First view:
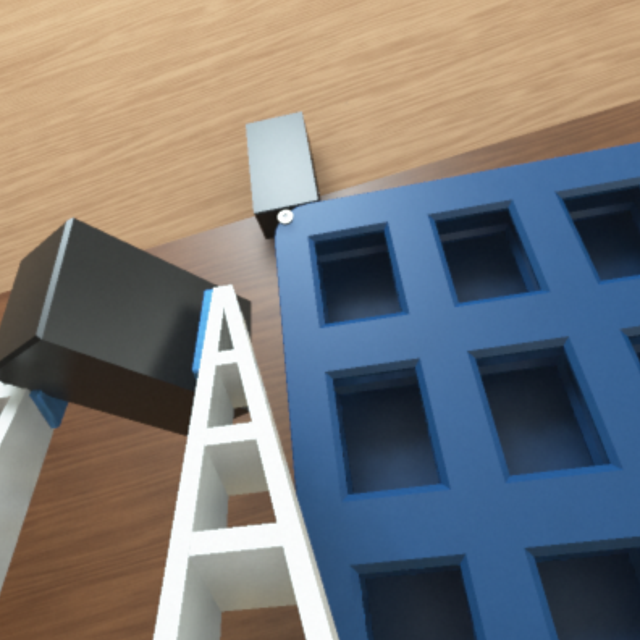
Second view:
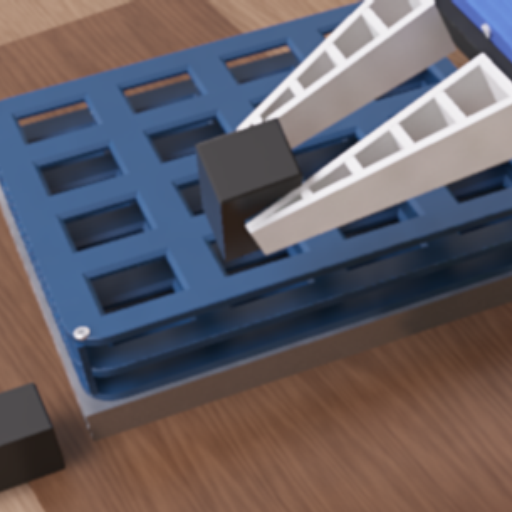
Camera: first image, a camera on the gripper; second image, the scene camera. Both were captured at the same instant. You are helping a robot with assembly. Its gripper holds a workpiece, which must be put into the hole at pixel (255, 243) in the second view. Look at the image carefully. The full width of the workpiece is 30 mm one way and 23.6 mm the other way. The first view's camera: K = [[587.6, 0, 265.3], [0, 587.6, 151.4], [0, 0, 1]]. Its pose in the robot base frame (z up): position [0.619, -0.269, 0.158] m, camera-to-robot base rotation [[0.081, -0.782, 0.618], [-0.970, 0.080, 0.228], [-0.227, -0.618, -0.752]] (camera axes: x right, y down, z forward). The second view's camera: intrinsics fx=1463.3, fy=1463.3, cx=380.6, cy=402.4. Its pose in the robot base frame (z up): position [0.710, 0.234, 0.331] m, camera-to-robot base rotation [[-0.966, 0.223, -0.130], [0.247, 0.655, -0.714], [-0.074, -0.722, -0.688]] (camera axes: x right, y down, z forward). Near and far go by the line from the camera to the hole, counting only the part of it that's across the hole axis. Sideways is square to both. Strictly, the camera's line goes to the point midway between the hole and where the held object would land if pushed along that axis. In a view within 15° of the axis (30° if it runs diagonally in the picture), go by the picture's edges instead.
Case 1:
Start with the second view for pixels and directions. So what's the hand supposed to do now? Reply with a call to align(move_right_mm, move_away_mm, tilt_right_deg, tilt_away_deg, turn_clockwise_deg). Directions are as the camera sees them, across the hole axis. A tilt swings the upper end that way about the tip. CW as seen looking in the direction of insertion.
align(0.4, 39.4, -3, 33, 0)
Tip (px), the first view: (224, 368)
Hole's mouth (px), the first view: (382, 426)
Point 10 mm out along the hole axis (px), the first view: (380, 416)
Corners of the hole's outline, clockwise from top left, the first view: (331, 377), (415, 365), (441, 482), (347, 493)
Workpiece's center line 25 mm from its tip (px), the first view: (149, 339)
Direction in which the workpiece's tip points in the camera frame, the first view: [0.72, 0.47, 0.51]
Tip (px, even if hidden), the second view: (251, 222)
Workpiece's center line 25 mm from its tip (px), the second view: (250, 196)
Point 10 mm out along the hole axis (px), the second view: (252, 224)
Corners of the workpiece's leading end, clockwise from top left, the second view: (205, 209), (275, 184), (296, 234), (226, 260)
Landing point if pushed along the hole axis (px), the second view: (264, 302)
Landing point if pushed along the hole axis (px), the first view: (258, 410)
